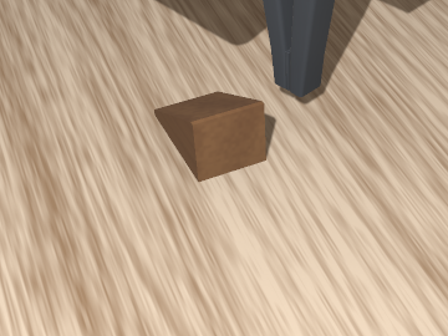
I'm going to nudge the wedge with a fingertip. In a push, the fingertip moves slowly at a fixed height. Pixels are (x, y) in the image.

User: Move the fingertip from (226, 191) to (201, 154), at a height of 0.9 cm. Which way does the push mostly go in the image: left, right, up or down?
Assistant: up

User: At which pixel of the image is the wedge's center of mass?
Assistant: (213, 127)

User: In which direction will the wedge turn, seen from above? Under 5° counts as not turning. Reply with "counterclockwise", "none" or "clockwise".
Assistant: clockwise
